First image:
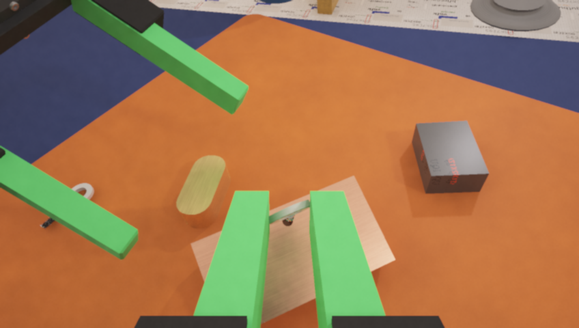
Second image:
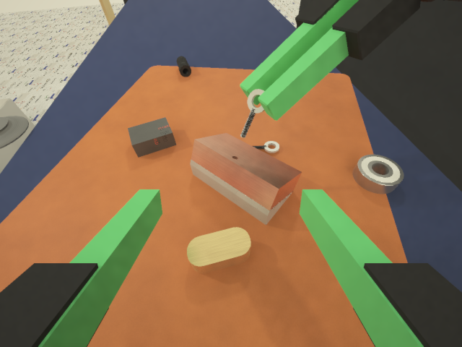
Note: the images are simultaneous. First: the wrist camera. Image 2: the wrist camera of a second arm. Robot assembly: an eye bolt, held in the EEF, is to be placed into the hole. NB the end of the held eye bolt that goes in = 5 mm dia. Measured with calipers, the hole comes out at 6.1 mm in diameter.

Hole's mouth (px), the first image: (287, 220)
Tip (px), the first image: (289, 216)
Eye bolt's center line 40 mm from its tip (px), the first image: (289, 211)
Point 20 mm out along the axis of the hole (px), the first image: (290, 215)
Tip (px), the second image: (242, 136)
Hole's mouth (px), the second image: (235, 157)
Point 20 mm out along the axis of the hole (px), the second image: (240, 138)
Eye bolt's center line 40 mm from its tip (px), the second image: (261, 93)
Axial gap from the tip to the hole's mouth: 22.1 mm
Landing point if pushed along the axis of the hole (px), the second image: (236, 158)
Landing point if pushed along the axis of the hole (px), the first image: (286, 222)
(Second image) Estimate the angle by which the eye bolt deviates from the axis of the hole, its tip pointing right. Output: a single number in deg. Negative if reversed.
-7
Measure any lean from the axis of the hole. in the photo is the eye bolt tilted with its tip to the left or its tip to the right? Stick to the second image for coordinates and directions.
left
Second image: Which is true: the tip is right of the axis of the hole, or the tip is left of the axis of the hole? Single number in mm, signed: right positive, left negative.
+1.3
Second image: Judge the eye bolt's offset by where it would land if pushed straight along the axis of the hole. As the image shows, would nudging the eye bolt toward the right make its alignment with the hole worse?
Yes
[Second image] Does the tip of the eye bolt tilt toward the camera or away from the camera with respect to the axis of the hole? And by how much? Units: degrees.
Away, 1°
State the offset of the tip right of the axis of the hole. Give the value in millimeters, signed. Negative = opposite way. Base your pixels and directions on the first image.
-0.8
